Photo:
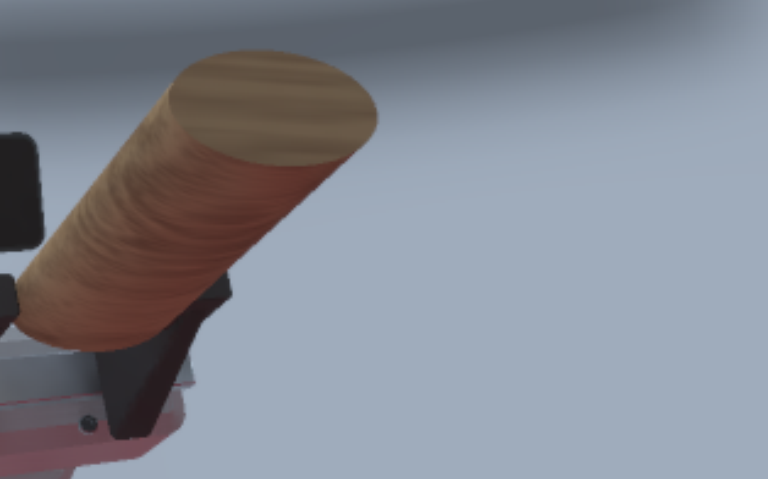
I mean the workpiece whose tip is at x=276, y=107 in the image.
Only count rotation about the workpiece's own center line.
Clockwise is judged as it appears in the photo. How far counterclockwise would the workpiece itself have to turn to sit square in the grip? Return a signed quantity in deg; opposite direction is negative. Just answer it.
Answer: 5

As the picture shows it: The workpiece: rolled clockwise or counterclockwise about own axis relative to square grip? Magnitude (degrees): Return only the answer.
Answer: clockwise, 5 deg

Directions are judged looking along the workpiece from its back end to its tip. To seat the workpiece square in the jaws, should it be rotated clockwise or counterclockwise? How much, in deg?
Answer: clockwise, 5 deg

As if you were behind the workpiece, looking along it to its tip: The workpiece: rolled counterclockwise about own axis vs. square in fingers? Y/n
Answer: yes
